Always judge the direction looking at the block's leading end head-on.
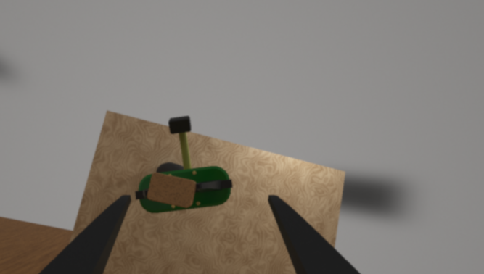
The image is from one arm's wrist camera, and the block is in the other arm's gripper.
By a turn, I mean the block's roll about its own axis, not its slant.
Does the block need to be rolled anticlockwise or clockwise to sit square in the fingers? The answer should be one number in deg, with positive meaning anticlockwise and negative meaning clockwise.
19
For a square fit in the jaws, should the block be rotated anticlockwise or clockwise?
anticlockwise
